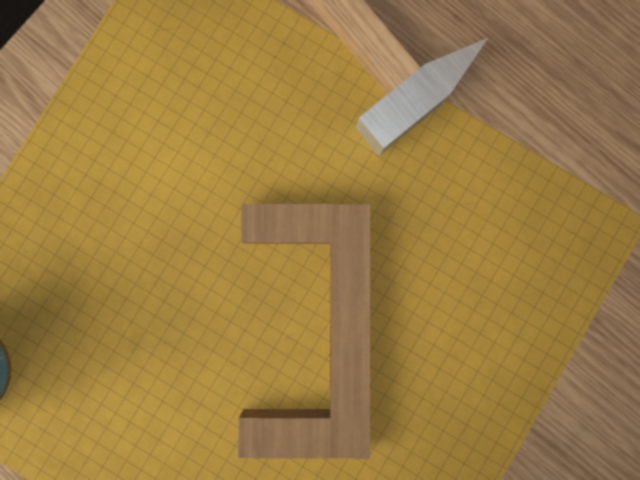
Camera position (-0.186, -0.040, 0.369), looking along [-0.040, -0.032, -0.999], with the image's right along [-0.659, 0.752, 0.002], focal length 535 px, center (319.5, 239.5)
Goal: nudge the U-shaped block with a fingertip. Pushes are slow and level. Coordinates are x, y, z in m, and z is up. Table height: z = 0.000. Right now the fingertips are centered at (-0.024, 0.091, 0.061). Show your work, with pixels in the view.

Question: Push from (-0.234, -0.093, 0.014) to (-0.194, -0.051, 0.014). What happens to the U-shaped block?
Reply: Center of mass: (323, 327)
Path: (307, 160) to (314, 246)
Looking along the push, its line passes 0.001 m right of the center of mass.
That leaves almost no lever to turn it.
Answer: It slides along with almost no turn.
